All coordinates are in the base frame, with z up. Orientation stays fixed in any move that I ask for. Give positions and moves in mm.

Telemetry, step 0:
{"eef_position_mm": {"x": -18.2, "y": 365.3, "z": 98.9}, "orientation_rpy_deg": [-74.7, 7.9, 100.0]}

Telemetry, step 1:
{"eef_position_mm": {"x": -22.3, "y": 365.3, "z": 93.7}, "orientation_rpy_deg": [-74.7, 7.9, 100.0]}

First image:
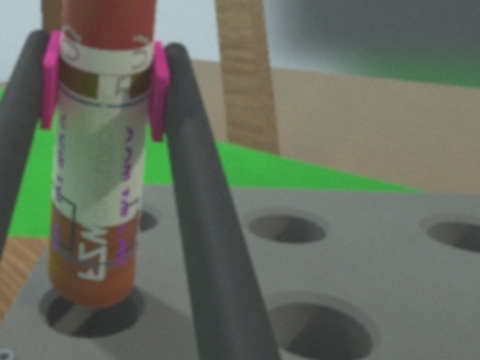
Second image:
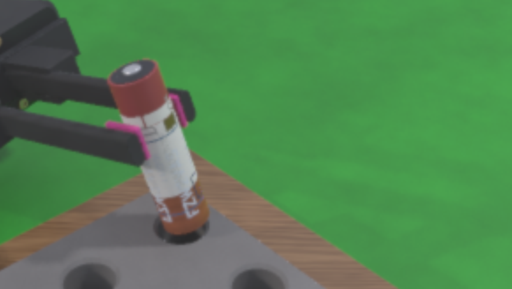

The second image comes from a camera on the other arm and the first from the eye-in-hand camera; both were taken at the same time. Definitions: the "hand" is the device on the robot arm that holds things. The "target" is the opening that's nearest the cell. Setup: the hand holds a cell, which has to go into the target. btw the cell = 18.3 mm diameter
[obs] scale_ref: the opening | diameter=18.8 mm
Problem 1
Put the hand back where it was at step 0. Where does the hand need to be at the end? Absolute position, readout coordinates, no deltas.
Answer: {"x": -18.2, "y": 365.3, "z": 98.9}
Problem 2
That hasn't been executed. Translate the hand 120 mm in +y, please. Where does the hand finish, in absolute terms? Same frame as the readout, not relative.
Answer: {"x": -22.3, "y": 485.3, "z": 93.7}
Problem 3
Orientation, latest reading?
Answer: [-74.7, 7.9, 100.0]
